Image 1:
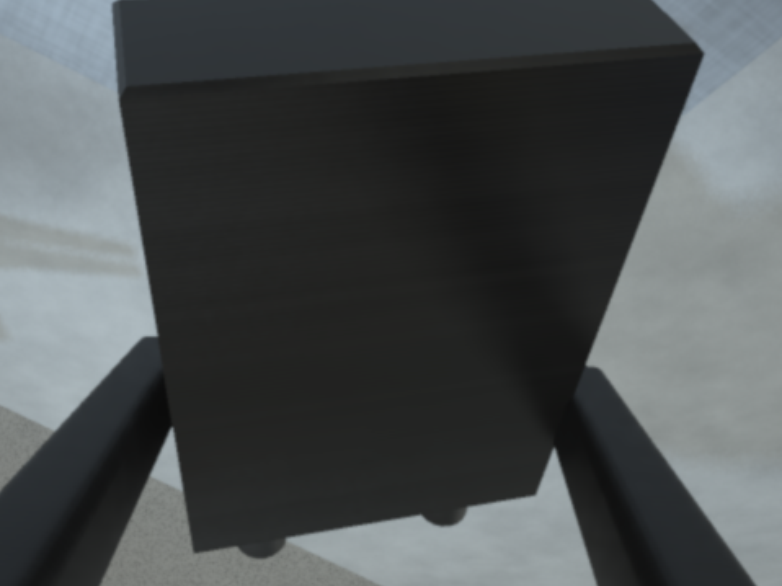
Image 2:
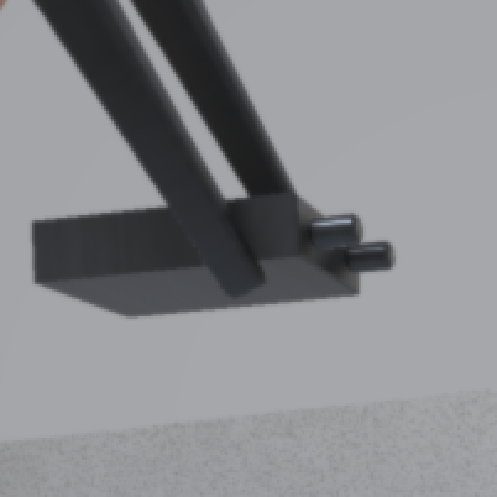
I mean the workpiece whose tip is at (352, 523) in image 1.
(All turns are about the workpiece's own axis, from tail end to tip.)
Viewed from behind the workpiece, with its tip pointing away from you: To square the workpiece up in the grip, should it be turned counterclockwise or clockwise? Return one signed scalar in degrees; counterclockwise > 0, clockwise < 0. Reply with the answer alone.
-17

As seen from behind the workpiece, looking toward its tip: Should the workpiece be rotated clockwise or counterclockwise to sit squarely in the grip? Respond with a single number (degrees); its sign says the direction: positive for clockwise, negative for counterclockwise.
+17

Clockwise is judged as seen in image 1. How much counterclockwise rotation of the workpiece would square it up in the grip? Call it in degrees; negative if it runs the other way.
-17
